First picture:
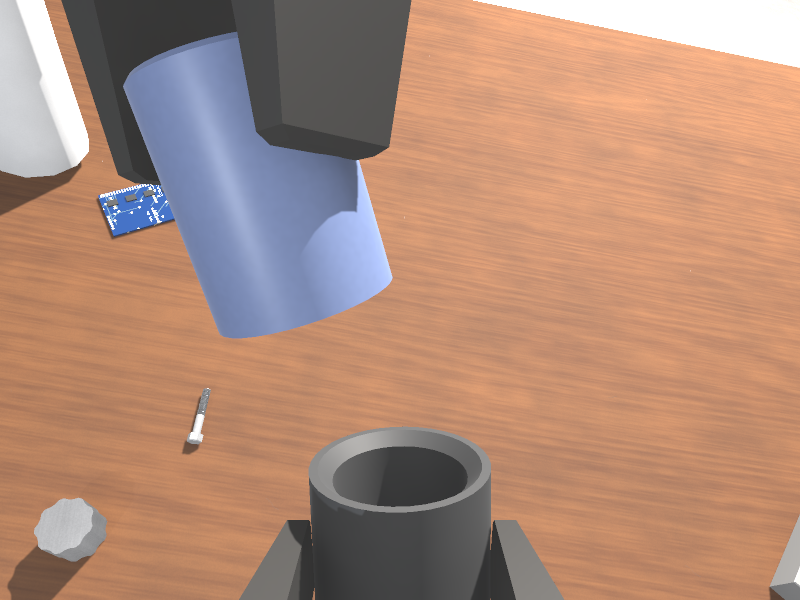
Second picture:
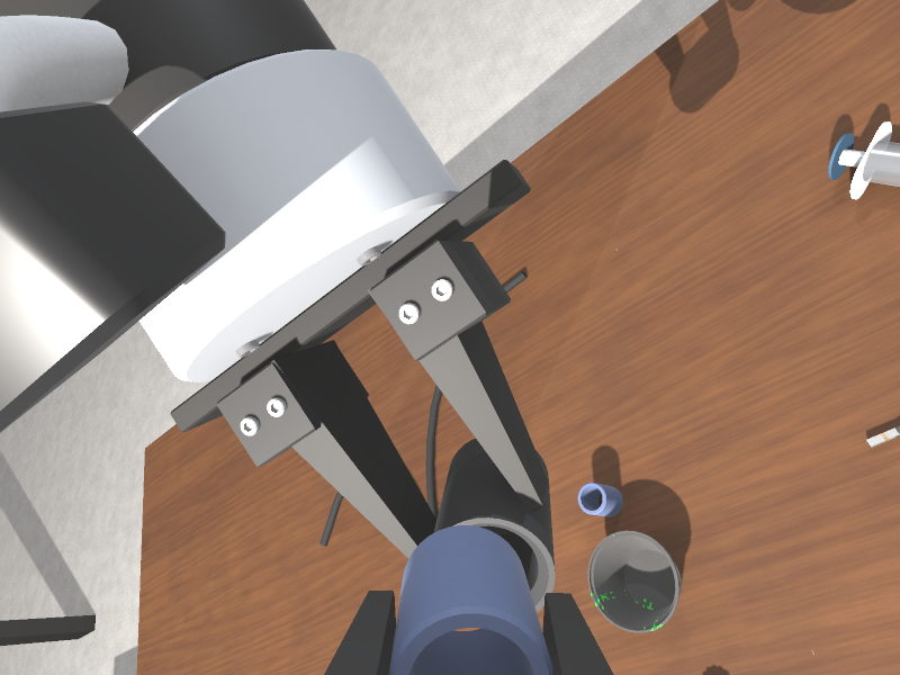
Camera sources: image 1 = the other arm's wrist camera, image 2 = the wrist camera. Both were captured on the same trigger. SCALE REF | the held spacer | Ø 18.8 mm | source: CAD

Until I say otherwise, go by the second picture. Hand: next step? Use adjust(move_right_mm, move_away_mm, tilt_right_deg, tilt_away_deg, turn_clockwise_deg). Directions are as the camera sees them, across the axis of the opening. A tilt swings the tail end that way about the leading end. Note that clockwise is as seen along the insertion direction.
adjust(4.2, 18.8, -6, 14, 0)
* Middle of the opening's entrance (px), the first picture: (399, 462)
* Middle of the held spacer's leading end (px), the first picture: (307, 300)
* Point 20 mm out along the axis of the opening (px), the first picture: (396, 327)
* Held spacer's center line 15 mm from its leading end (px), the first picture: (259, 159)
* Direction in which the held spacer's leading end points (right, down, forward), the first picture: [0.27, 0.93, 0.26]
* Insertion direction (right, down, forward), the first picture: [0.02, 0.99, 0.16]
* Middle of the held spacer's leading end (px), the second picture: (464, 585)
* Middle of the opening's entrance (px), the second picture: (490, 573)
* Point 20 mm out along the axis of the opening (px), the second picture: (483, 651)
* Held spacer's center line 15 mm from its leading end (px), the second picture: (468, 642)
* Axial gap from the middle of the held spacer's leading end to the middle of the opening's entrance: 2.7 cm
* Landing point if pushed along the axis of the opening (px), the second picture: (477, 490)
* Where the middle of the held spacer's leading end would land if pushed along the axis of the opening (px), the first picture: (318, 533)
